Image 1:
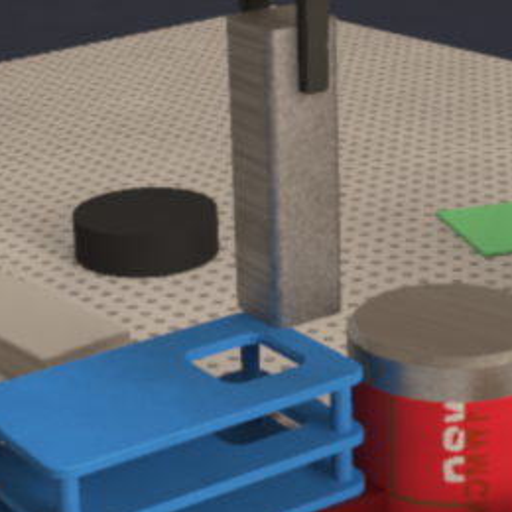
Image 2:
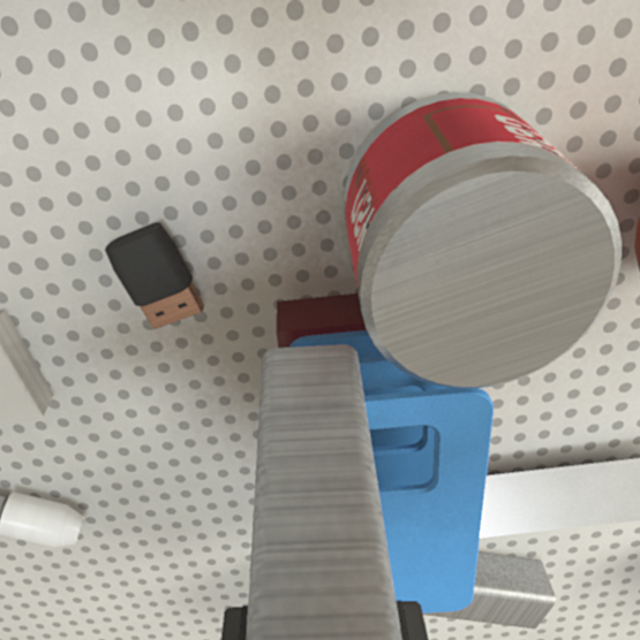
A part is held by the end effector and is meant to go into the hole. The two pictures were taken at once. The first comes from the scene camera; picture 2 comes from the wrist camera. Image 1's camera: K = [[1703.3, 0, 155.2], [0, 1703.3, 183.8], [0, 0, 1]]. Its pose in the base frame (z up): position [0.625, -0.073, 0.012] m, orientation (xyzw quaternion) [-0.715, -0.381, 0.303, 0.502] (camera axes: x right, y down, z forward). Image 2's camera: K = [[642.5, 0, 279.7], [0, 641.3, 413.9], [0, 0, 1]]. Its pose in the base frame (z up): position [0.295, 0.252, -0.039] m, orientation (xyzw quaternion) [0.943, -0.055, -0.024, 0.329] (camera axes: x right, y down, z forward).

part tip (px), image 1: (289,308)
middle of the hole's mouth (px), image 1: (244,357)
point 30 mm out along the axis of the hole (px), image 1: (240,241)
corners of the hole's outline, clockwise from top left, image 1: (182,354), (255,332), (308,360), (233,384)
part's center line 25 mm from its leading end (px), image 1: (286,217)
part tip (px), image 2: (310,385)
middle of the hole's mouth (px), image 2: (391,463)
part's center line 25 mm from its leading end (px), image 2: (314,459)
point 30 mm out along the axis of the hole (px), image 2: (409,558)
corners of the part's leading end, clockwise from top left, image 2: (260,349), (357,343), (357,419), (268,423)
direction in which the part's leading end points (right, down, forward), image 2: [0.01, -0.62, 0.78]
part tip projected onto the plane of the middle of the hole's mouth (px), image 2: (310,385)
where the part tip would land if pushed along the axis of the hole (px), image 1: (289,308)
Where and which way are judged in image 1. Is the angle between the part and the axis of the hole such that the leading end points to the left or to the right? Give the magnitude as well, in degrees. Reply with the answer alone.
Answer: 0.0°
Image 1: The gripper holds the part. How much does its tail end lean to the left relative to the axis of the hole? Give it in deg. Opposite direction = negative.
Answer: 0.0
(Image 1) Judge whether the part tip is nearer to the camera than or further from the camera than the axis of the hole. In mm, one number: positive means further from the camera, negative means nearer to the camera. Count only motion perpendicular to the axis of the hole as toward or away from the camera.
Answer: 29.9
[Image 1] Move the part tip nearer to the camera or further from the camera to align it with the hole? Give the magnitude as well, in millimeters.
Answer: 29.9 mm nearer
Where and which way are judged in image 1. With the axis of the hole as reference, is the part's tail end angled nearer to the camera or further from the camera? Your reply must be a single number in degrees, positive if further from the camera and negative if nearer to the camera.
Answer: 0.0
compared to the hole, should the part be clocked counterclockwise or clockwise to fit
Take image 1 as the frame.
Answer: counterclockwise
